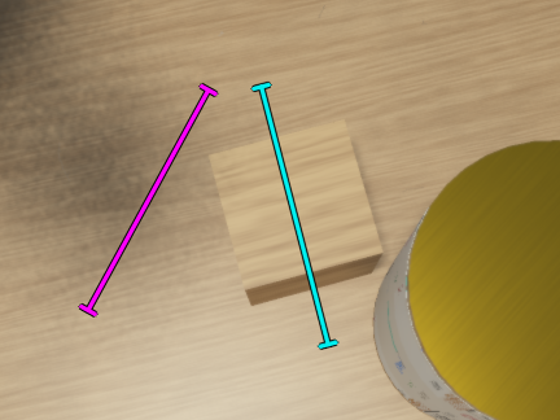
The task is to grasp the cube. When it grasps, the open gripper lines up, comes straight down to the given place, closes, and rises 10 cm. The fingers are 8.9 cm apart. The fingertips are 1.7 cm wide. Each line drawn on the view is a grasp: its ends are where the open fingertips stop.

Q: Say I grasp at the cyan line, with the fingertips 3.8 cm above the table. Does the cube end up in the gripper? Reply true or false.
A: true
